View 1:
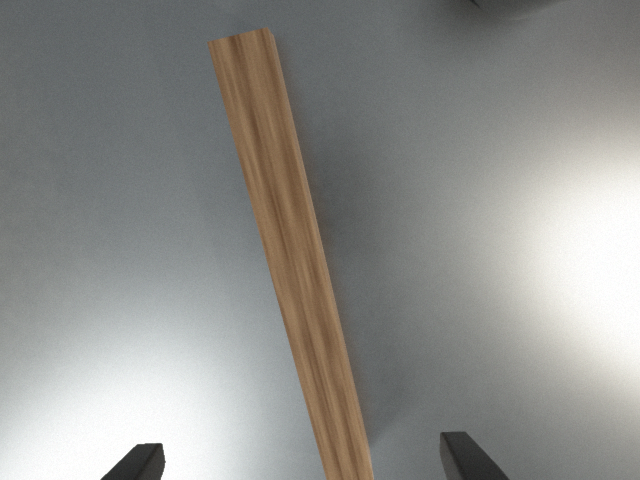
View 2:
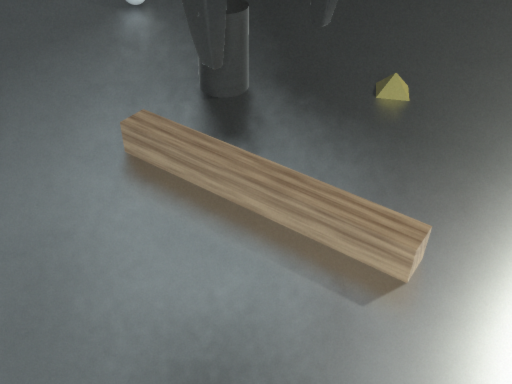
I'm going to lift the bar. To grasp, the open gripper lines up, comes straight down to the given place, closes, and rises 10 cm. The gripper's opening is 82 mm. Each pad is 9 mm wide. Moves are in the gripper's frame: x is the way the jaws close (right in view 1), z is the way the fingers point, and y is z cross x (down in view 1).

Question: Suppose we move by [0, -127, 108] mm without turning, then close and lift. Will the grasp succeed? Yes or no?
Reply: Yes
